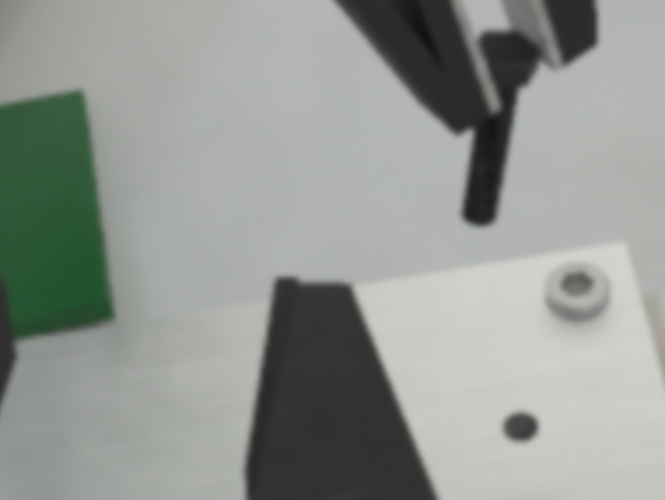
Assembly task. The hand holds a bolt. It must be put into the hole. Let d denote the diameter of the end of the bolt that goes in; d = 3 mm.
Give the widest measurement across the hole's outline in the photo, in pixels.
38
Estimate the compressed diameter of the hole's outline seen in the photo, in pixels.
31
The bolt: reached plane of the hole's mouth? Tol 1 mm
No
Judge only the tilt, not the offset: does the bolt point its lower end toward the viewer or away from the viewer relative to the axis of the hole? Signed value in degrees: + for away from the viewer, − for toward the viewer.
-7.3
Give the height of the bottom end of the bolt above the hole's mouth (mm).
23
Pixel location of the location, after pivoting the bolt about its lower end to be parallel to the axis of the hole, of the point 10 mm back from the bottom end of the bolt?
x=470, y=127
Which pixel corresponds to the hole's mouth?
x=520, y=426
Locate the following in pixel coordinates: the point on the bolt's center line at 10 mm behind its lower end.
x=495, y=115
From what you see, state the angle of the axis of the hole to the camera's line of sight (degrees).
35.3
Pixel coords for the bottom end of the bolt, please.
x=478, y=216
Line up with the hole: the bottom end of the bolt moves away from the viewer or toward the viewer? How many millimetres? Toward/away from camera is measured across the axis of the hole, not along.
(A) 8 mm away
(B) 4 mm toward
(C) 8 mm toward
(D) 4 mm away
B
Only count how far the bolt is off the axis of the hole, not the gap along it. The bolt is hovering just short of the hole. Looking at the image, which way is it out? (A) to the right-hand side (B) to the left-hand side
B
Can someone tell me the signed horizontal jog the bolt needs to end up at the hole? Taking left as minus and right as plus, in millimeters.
+2 mm
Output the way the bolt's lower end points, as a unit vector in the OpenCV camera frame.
[-0.13, 0.73, 0.67]
